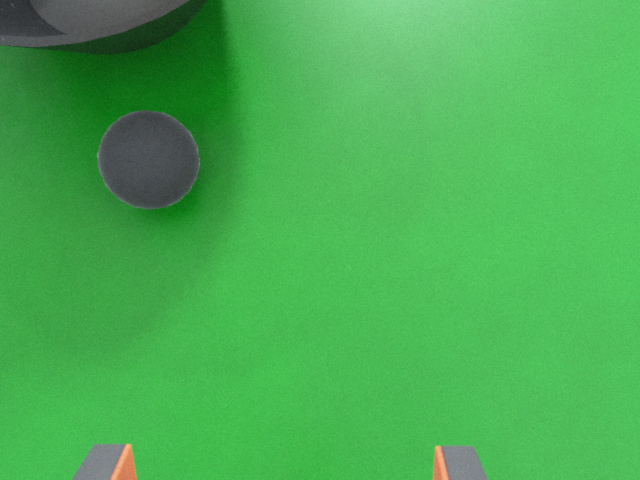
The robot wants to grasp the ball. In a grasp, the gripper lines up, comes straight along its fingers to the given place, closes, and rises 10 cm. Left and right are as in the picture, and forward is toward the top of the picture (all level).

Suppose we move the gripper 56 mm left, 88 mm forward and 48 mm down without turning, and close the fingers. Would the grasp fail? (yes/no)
yes

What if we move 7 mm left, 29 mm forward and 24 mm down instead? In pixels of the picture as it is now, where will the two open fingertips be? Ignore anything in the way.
(148, 341) and (386, 341)

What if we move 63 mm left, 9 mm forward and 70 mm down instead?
(10, 424) and (199, 425)

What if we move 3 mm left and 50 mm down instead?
(179, 456) and (394, 457)

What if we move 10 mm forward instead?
(139, 417) and (430, 419)

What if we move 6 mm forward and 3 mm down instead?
(142, 435) and (429, 436)
